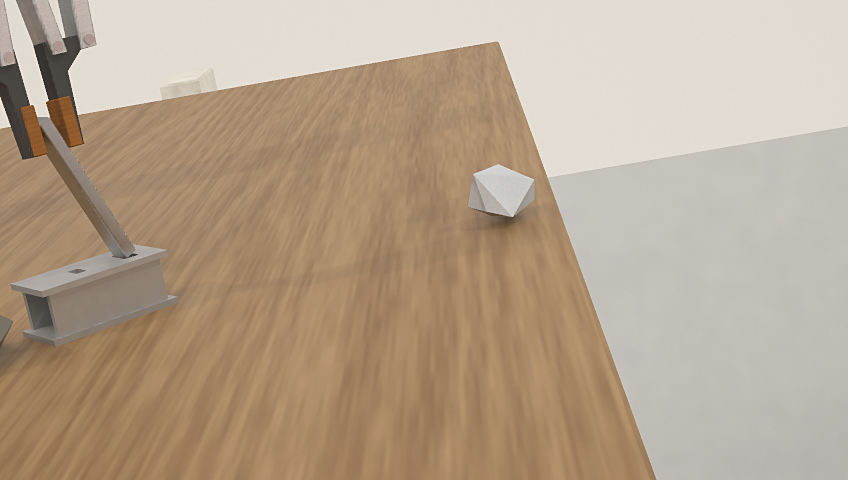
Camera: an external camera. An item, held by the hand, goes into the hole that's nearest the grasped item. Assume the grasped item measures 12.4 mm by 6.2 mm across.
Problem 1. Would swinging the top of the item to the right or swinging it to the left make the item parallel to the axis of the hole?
right
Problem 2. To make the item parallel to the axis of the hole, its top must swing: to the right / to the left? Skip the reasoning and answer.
right
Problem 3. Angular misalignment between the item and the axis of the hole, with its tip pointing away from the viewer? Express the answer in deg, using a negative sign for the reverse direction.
+12
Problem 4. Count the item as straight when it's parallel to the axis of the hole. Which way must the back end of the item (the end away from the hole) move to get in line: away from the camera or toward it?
Away from the camera
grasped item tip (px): [124, 252]
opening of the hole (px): [124, 255]
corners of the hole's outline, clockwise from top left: [110, 256], [124, 251], [139, 254], [124, 259]
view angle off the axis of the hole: 78 degrees
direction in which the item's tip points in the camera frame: [0.41, 0.78, 0.47]
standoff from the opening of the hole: 1.4 mm
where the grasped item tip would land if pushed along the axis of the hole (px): [125, 255]
